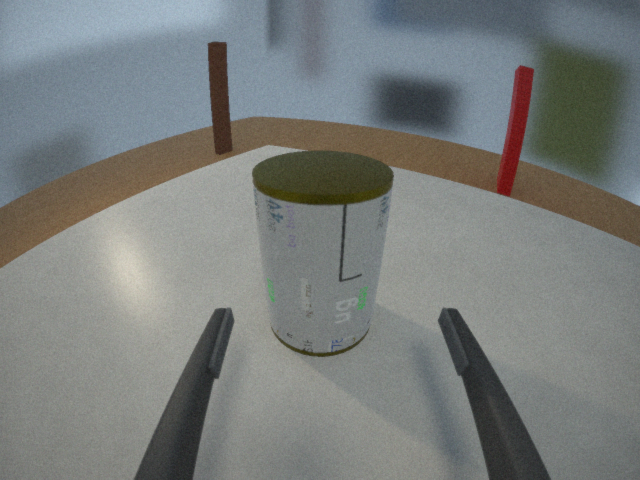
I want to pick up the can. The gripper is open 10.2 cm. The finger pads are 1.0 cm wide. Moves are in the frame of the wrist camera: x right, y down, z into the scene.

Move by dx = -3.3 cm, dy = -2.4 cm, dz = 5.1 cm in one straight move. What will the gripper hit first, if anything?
The can
